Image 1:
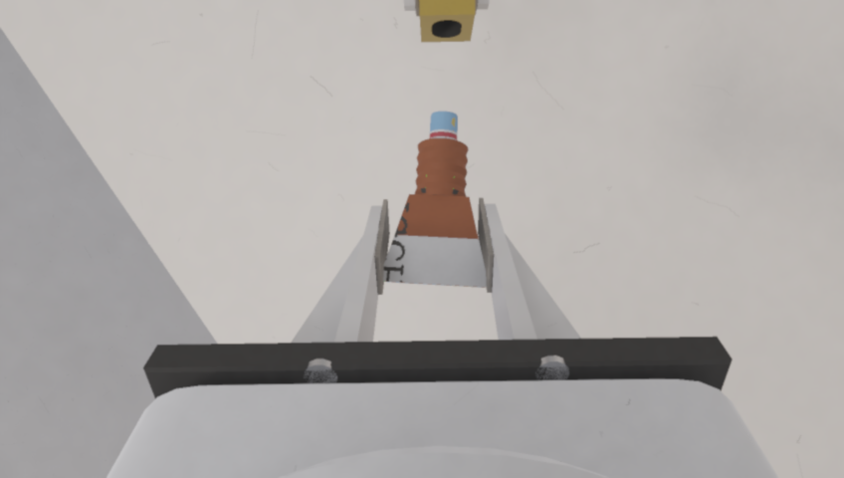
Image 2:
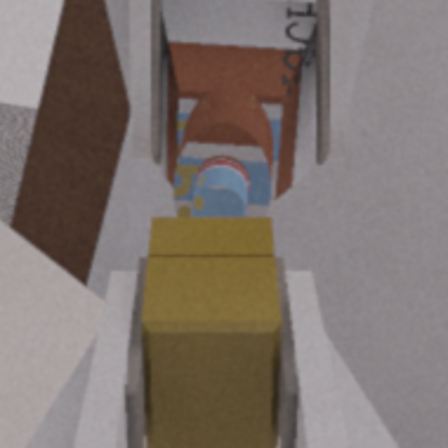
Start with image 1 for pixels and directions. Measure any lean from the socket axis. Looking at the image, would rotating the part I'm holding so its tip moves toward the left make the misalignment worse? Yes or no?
No

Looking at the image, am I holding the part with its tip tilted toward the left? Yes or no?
No

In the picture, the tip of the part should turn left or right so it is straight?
left

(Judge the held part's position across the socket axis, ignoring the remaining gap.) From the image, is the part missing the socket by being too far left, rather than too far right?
Yes

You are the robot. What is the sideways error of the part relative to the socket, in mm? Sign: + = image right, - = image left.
-0.9 mm

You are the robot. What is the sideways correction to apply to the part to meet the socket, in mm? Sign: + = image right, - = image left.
+0.9 mm

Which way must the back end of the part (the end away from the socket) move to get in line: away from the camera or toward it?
Away from the camera

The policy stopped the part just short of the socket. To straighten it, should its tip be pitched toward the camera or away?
Its tip should be pitched toward the camera.

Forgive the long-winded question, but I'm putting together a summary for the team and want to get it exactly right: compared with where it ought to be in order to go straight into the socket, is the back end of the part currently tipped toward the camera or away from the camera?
Toward

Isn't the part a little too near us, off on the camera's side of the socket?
No

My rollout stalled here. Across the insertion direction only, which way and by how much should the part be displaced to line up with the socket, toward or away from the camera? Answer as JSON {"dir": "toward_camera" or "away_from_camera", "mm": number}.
{"dir": "toward_camera", "mm": 2.2}
